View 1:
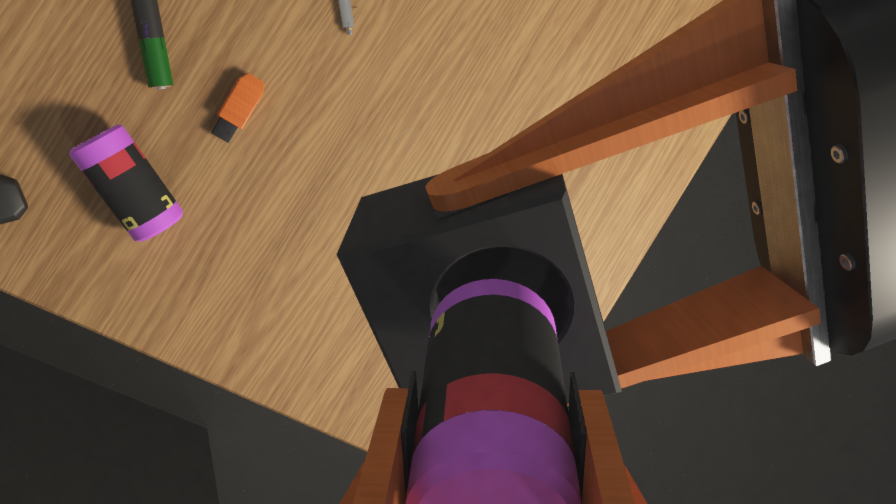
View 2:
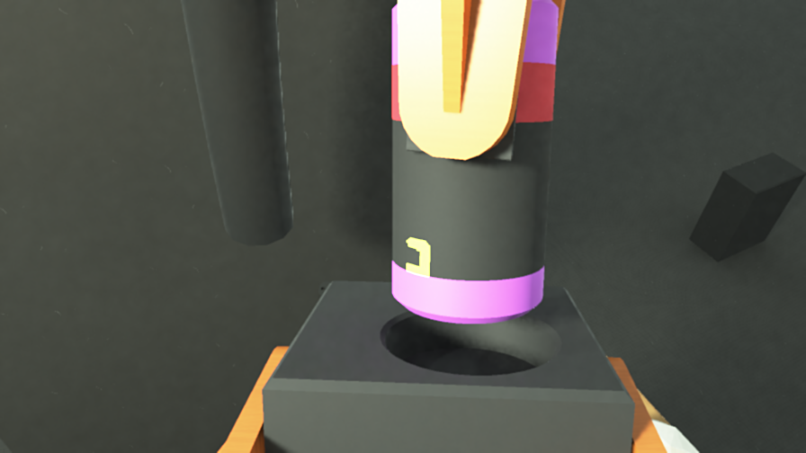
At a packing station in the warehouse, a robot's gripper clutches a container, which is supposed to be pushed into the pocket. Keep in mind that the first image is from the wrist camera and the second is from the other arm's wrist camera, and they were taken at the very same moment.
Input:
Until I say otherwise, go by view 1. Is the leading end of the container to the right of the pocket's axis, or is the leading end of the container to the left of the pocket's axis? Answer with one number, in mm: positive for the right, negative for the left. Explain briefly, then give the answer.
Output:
Leading end at (492, 328), pocket at (501, 309)
Gap along the axis ≈ 7.3 mm
Pushed straight in, it lands at (492, 313)
Its miss has a component of 9.0 px to the left
Scale that way ≈ 3.58 px/mm
Offset = 9.0 / 3.58 = 2.5 mm
=> -2.5
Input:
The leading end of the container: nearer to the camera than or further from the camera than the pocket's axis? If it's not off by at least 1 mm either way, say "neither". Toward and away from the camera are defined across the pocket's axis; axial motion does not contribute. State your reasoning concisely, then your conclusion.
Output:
View 1: leading end at (492, 328), pocket at (501, 309)
View 2: leading end at (466, 299), pocket at (469, 334)
Let g be the gap along the axis, d the offset away from view 1's camera, and s the offset to the right in view 1
s ≈ -2.5 mm
In view 1 it looks 5.2 mm out along the axis: 0.54 g + 0.84 d + 0.01 s = 5.2
In view 2 it looks 7.8 mm out along the axis: 0.92 g + 0.09 d - 0.37 s = 7.8
Solving: g = 7.3 mm, d = 1.5 mm
=> Further
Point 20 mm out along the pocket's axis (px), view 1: (502, 352)
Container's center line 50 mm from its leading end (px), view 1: (493, 469)
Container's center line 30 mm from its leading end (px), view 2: (470, 167)
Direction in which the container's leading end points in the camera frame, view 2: [0.00, 0.98, 0.21]
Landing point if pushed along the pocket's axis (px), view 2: (465, 329)
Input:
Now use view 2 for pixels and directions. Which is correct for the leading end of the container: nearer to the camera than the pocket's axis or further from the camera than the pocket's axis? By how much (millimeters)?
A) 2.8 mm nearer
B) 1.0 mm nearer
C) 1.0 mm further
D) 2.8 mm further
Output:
D
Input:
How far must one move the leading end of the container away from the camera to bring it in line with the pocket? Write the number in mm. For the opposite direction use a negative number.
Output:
-2.8
